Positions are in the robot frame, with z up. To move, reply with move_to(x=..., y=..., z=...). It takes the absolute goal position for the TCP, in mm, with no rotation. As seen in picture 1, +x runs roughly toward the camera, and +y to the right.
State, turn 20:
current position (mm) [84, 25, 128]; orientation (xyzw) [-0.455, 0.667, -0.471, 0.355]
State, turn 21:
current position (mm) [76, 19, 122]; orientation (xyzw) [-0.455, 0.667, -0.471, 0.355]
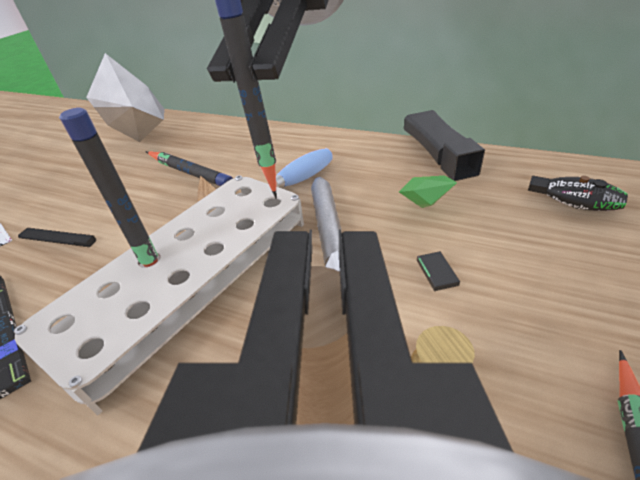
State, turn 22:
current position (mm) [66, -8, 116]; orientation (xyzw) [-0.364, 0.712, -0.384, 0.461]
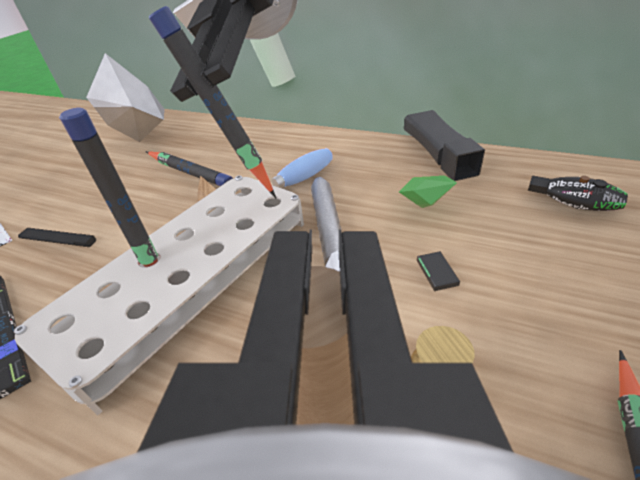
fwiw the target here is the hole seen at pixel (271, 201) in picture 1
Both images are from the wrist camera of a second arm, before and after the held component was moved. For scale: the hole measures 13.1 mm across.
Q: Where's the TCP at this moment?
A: [66, -8, 116]
